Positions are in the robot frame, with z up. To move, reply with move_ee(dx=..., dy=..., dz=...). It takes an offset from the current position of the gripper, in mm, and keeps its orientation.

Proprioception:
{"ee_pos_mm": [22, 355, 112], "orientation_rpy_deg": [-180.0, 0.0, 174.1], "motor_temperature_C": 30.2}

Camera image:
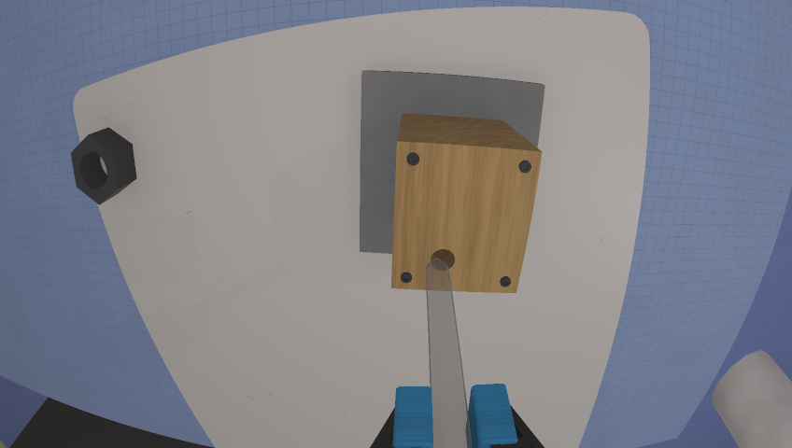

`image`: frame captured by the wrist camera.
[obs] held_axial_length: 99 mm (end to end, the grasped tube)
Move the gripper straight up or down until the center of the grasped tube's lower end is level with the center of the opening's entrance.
move_ee(dx=0, dy=0, dz=-2)

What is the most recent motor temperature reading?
30.2 C
